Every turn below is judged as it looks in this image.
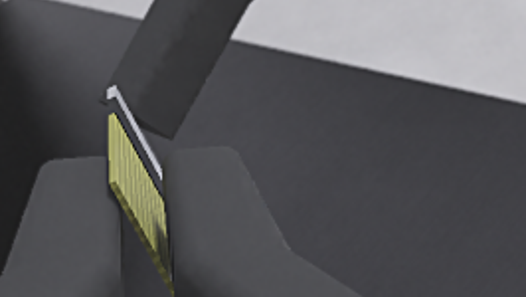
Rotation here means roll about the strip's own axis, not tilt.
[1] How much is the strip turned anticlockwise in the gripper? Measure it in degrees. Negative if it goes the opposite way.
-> 23.2
